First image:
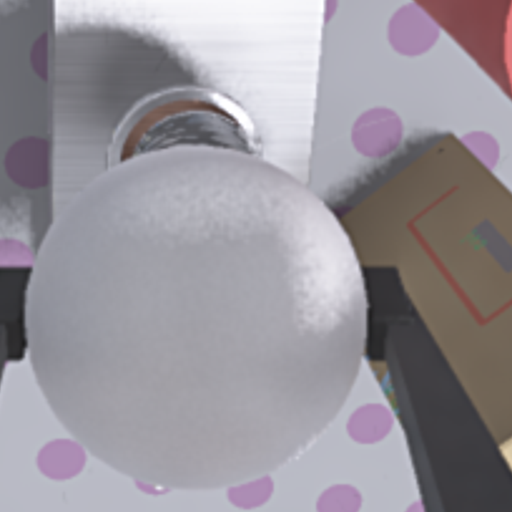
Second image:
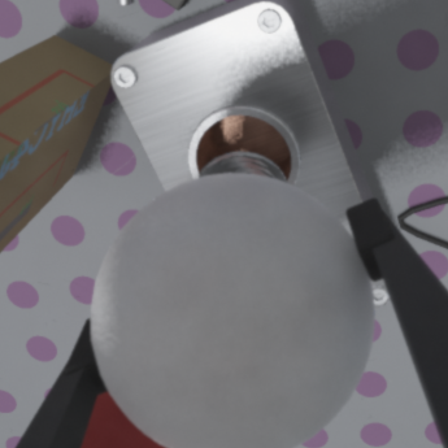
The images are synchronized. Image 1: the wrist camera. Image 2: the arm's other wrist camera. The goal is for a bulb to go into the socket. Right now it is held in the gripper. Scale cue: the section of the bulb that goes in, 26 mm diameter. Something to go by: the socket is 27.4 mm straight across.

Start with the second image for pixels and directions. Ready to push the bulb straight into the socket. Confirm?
No. Tilt the bulb's tail end 5.6° left and 6.1° farther from the camera, pivoting on its leading end. Move the bulb 2.9 mm left and 2.8 mm closer to the camera. Then push it straight in.

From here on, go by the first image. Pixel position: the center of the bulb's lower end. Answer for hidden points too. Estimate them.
(196, 171)

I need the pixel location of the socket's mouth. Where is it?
(186, 163)

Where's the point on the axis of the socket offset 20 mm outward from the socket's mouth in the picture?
(200, 202)

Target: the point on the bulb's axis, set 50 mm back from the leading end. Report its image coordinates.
(196, 294)

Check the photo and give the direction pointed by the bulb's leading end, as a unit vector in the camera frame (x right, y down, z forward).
[0.00, -0.41, 0.91]

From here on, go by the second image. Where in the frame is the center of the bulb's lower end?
(242, 195)

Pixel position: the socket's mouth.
(243, 161)

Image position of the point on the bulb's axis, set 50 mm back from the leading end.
(236, 292)

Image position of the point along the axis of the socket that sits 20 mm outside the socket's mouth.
(231, 191)

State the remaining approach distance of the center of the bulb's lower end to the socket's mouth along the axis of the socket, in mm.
14.6 mm

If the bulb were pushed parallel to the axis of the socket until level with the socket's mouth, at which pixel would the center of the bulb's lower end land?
(250, 173)

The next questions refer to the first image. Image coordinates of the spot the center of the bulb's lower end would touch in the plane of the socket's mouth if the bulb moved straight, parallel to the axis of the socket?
(185, 145)
